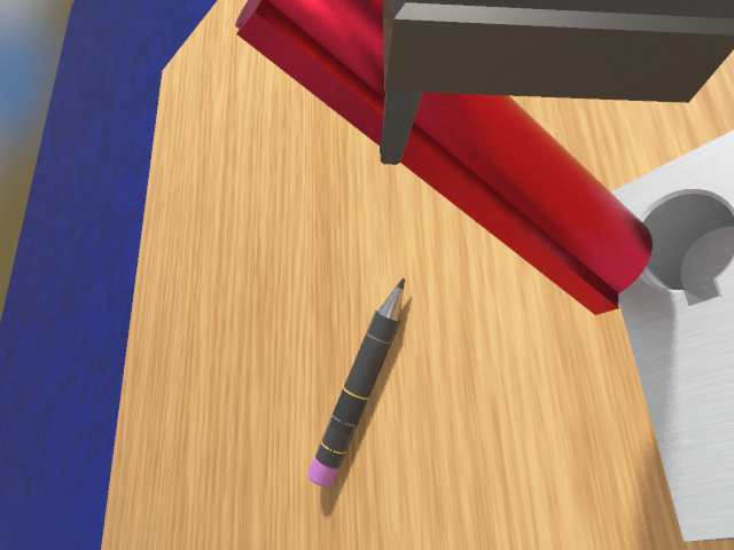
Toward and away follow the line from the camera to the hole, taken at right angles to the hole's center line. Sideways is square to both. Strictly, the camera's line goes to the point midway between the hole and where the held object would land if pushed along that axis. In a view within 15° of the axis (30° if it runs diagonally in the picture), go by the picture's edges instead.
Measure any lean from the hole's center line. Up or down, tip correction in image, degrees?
Up 9°

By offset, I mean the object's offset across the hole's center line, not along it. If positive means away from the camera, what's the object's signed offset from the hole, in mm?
+8 mm

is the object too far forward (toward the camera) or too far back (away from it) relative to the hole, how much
too far back, 8 mm

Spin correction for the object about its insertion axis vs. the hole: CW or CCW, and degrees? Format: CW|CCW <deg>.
CCW 5

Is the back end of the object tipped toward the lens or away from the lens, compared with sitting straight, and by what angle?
Away from the lens, 14°

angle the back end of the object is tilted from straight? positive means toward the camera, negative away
-14°

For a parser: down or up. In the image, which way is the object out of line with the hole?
down
